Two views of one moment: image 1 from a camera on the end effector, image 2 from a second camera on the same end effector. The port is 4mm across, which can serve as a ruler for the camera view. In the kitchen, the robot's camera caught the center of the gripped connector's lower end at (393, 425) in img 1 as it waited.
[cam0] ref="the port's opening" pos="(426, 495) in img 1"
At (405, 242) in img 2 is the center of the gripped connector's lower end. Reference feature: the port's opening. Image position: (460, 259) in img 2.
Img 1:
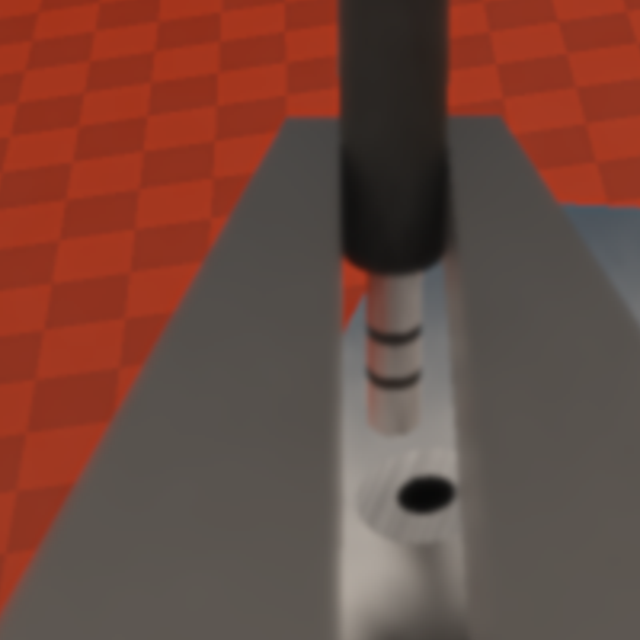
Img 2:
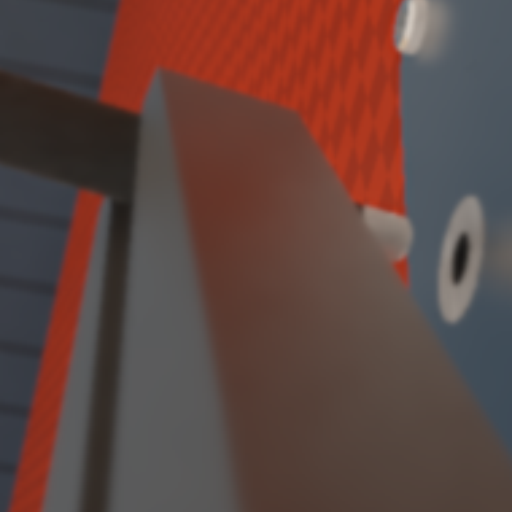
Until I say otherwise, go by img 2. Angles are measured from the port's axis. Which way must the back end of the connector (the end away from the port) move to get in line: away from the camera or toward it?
Away from the camera
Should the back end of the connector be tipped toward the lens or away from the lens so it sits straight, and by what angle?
Away from the lens, 4°
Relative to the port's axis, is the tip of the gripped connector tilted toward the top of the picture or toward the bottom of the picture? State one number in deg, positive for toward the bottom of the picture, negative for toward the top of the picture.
+7
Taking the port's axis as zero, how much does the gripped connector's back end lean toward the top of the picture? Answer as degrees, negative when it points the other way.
+7
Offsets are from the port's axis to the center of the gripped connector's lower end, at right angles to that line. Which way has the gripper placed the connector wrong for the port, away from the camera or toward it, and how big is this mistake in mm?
Away from the camera, 3.9 mm.
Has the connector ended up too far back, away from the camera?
Yes
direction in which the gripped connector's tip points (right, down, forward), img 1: [0.02, 0.85, 0.53]
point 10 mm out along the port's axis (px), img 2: (327, 235)
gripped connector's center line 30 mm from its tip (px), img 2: (22, 124)
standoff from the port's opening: 3.2 mm
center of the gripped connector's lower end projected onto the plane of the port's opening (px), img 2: (446, 249)
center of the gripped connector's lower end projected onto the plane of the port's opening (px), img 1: (400, 462)
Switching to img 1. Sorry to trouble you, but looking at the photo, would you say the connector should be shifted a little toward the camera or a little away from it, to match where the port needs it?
toward
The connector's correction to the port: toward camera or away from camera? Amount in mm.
Toward camera, 3.7 mm.
